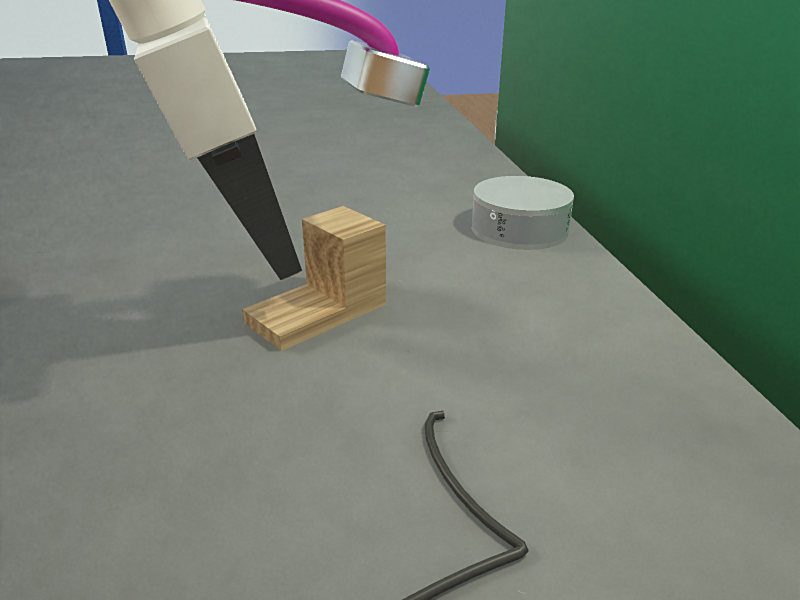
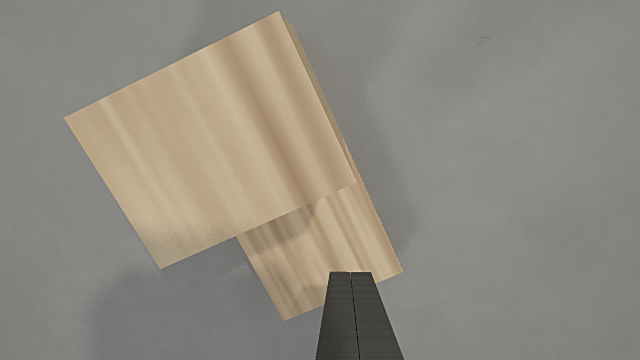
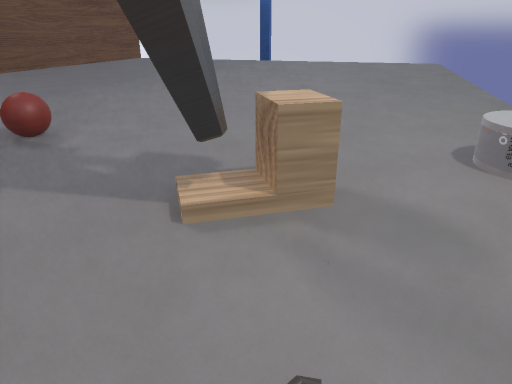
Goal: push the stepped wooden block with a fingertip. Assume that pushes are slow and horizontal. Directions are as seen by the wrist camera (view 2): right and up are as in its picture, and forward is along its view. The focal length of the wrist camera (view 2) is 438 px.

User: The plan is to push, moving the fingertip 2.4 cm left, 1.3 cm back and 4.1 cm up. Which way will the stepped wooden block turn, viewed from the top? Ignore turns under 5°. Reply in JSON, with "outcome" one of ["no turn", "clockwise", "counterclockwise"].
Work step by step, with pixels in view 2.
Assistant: The push goes from (348, 287) to (249, 125).
In view 2, it goes mostly up.
The center of mass is at (257, 151). Projected to the push's height, it's at (249, 167).
The push's line passes right of the center of mass.
Pushing up, right of the center of mass, turns it counterclockwise.
Answer: {"outcome": "counterclockwise"}

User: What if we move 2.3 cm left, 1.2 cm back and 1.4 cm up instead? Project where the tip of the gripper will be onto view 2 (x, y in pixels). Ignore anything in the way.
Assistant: (255, 238)

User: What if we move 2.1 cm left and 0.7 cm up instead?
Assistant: (268, 261)

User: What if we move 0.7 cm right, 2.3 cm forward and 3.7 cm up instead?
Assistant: (364, 153)

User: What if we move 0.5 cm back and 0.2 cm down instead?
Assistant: (349, 300)
